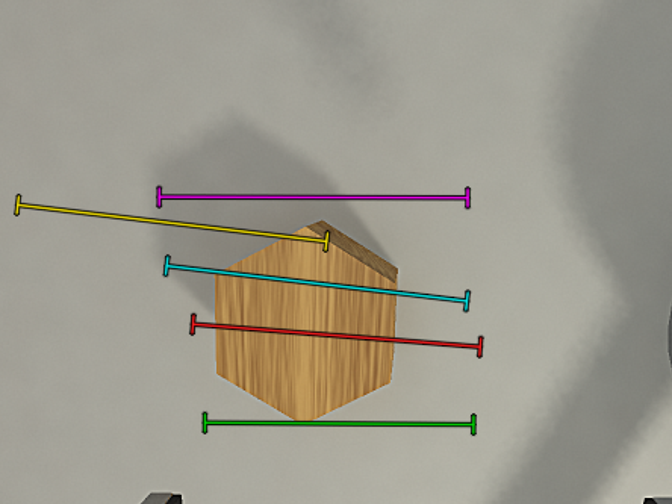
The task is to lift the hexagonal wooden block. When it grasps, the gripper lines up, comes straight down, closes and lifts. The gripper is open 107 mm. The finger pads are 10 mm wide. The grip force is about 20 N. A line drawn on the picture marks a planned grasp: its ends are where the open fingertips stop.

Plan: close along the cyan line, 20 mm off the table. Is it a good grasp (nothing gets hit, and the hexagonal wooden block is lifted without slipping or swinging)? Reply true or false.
true
